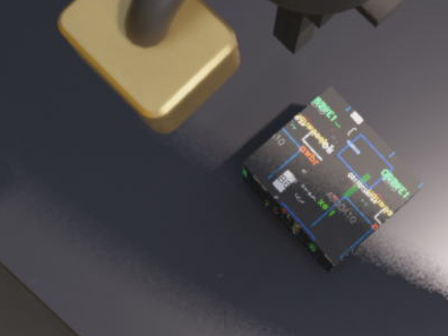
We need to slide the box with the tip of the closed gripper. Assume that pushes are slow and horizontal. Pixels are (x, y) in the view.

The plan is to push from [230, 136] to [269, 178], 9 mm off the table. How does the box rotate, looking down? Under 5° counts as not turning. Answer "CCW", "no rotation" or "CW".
CCW
